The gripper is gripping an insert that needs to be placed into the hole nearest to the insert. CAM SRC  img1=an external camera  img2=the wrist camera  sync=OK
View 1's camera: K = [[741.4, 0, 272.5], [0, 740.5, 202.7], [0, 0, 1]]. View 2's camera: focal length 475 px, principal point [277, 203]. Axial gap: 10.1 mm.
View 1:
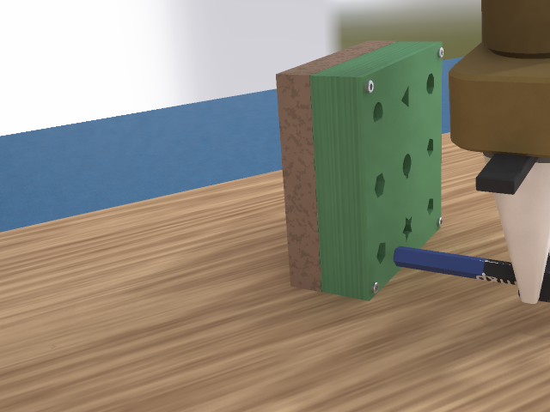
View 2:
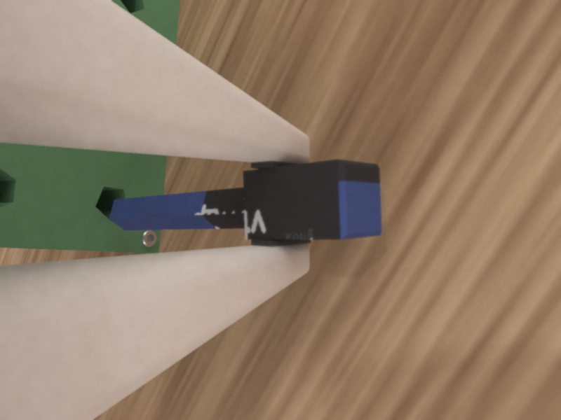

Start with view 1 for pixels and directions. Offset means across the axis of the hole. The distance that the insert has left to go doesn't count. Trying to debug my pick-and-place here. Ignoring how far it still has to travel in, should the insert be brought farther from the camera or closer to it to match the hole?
Farther
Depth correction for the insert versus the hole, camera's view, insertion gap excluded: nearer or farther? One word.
farther
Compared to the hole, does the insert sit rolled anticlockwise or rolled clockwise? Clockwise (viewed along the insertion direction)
Anticlockwise
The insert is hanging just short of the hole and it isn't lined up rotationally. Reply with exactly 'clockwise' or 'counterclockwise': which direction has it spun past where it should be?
counterclockwise
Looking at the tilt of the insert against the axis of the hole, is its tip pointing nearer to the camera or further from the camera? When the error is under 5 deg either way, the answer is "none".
none
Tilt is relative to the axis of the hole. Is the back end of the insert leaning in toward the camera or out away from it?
away
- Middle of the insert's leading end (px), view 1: [396, 255]
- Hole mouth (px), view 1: [381, 252]
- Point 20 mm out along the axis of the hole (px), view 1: [417, 258]
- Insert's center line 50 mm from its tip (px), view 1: [493, 270]
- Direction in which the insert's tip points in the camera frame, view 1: [-0.87, -0.11, 0.48]
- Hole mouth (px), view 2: [112, 202]
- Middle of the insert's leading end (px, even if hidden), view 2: [122, 213]
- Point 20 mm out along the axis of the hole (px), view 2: [144, 201]
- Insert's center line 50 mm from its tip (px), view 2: [225, 207]
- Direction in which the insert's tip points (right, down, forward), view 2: [-0.76, 0.04, 0.65]
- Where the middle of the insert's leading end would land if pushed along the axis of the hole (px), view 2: [107, 213]
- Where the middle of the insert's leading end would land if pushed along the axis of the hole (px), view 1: [378, 252]
